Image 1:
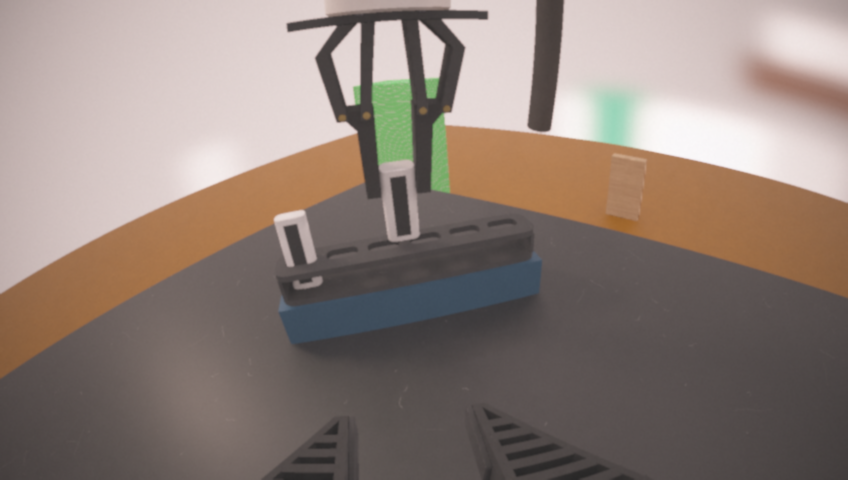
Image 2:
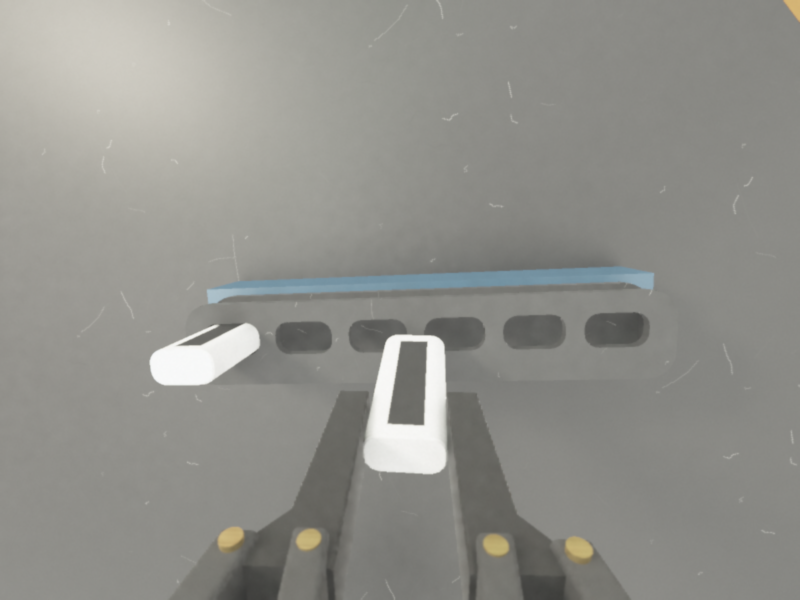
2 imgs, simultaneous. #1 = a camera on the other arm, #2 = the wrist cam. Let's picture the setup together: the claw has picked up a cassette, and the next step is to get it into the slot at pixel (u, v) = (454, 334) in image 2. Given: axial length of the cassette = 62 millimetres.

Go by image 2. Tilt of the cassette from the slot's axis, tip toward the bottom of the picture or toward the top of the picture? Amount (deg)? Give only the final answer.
13° up
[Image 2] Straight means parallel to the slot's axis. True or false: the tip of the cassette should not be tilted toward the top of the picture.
True
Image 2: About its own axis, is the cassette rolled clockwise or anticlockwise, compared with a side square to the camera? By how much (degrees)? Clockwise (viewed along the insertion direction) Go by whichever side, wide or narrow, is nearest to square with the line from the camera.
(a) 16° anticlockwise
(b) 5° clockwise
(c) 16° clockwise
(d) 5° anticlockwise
d
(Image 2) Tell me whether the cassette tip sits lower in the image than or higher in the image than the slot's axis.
Lower
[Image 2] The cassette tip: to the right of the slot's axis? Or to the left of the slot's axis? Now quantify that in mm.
17.0 mm left
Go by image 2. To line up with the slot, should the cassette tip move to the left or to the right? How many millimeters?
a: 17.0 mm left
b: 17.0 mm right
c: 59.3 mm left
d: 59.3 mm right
b
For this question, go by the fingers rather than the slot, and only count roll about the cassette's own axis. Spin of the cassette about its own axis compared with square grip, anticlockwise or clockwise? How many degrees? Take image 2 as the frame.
0°
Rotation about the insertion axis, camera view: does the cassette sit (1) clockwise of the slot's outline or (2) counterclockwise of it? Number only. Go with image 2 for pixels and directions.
1
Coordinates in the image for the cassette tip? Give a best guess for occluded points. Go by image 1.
[403, 235]
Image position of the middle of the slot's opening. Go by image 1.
[424, 237]
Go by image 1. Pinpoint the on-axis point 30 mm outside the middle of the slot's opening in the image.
[421, 203]
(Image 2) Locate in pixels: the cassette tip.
[414, 349]
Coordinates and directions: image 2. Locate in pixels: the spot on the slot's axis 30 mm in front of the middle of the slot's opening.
[458, 354]
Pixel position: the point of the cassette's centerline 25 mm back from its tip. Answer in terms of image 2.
[411, 382]
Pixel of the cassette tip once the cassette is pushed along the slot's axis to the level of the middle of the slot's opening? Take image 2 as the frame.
[415, 344]
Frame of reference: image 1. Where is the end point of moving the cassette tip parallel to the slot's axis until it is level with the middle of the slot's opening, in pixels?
[404, 243]
